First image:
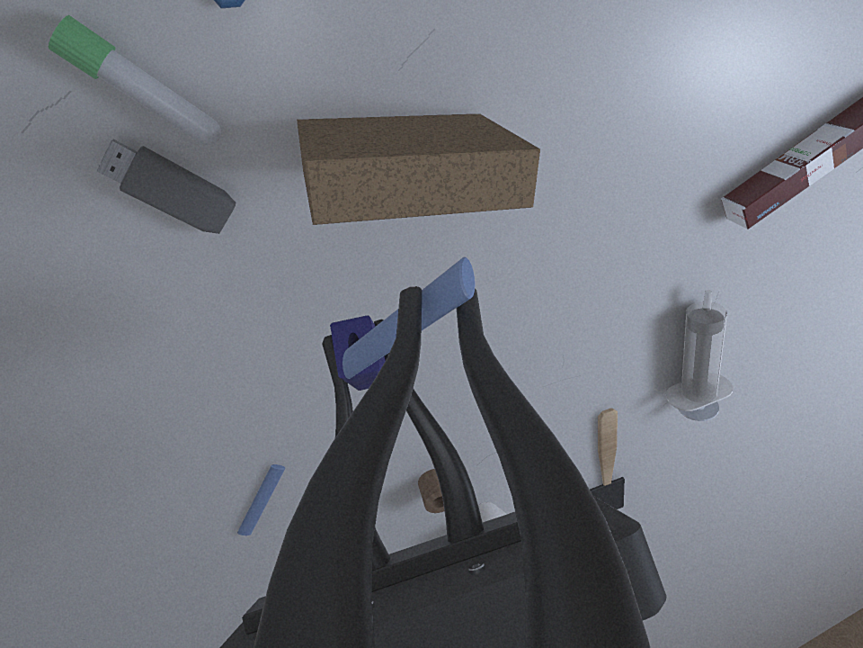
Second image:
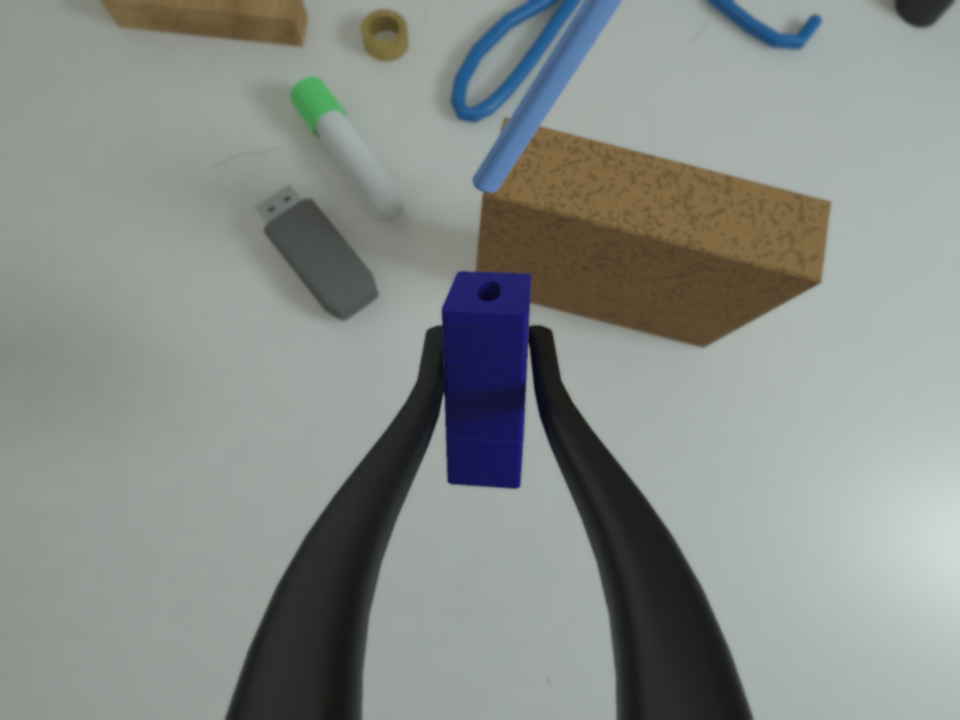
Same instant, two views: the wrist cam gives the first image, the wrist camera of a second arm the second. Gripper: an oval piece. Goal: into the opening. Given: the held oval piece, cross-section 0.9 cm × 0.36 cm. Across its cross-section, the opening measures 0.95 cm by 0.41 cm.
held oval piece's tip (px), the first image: (348, 364)
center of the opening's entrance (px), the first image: (354, 346)
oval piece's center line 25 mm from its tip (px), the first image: (385, 337)
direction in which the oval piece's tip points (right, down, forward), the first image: [-0.51, 0.34, 0.79]
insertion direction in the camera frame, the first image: [0.02, 0.25, 0.97]
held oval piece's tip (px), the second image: (483, 186)
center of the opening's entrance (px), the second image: (489, 291)
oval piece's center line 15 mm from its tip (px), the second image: (547, 87)
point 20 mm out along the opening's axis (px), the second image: (490, 168)
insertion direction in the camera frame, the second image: [-0.01, 0.89, 0.46]
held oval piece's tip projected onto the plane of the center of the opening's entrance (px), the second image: (483, 312)
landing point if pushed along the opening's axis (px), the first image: (359, 374)
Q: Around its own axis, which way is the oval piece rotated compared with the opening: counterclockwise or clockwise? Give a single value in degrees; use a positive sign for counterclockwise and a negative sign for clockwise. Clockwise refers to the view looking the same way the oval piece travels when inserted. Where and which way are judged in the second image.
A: -10
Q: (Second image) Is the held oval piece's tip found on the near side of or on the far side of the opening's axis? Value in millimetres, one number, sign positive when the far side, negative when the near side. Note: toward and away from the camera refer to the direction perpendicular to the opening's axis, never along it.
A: -9.4
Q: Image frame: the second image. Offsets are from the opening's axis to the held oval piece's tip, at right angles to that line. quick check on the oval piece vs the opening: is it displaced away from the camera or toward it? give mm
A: toward the camera, 9.4 mm
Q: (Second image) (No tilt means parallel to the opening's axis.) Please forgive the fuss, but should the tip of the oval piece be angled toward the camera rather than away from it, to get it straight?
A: Yes
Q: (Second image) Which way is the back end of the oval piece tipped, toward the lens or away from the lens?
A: Toward the lens
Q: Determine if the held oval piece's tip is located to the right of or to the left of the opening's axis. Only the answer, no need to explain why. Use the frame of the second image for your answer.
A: left
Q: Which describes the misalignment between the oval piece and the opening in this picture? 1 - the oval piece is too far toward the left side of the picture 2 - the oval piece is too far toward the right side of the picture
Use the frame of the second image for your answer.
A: 1
